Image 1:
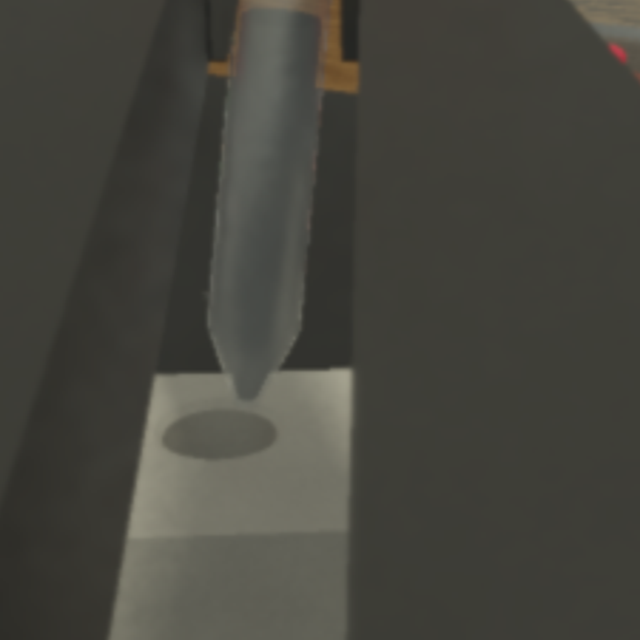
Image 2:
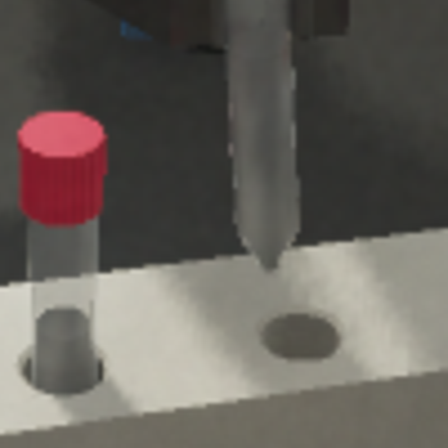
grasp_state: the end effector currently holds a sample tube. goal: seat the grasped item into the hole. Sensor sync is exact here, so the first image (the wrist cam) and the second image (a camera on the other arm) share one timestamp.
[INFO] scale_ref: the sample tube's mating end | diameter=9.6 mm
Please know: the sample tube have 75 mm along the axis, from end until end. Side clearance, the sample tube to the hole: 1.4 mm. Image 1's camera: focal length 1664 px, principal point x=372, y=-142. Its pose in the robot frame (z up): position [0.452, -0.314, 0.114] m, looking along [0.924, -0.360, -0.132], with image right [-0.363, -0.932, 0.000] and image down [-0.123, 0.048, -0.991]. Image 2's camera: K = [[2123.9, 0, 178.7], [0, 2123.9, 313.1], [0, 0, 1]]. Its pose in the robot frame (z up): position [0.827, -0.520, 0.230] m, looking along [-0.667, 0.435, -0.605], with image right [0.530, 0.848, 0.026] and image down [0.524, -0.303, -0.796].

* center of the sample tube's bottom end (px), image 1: x=246, y=403
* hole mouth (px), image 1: x=219, y=427
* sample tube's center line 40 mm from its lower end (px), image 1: x=280, y=30
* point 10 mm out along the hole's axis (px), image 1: x=218, y=340
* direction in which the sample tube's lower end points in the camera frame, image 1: [-0.10, 0.99, 0.13]
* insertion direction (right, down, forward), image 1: [0.00, 0.99, 0.13]
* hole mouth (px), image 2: x=301, y=333
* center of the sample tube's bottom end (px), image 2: x=270, y=271
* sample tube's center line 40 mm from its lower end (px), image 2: x=258, y=52
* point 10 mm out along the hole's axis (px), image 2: x=305, y=281
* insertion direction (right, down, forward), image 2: [-0.03, 0.80, 0.60]
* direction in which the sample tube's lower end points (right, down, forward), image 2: [0.07, 0.78, 0.62]
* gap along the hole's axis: 7 mm
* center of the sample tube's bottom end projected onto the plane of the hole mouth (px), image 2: x=267, y=305
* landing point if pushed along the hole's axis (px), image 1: x=247, y=463
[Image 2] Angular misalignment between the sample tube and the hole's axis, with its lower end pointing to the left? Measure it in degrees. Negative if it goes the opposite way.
-5
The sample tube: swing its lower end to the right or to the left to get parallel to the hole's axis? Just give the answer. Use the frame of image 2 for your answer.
left
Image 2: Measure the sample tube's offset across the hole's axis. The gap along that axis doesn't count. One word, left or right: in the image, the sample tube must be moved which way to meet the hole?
right
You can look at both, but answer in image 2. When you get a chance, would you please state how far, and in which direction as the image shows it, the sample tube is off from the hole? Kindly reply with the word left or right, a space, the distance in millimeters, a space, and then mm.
left 6 mm
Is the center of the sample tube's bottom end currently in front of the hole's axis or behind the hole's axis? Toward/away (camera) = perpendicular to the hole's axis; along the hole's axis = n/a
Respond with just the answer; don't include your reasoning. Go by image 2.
behind
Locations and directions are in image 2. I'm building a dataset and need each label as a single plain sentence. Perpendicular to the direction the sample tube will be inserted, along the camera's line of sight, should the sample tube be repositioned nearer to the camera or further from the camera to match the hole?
It should be repositioned nearer to the camera.
